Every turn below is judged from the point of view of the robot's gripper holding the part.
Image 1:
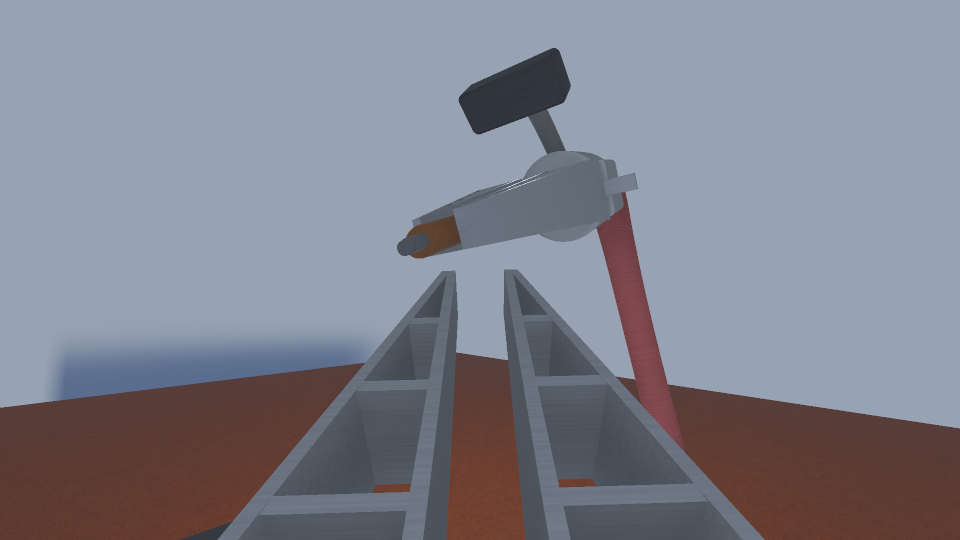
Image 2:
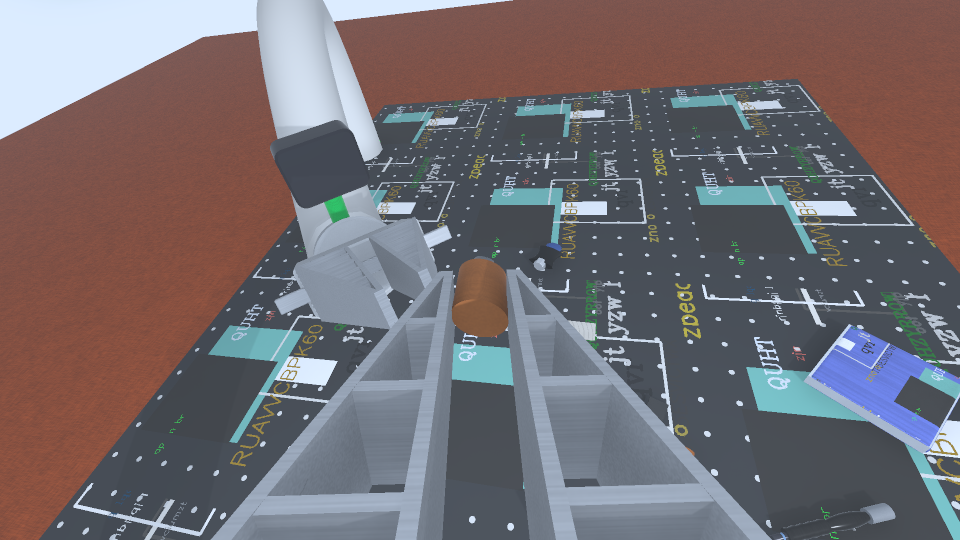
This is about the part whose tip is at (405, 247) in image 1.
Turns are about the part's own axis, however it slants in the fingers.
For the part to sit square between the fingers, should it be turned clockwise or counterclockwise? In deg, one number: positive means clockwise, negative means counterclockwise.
-17.8
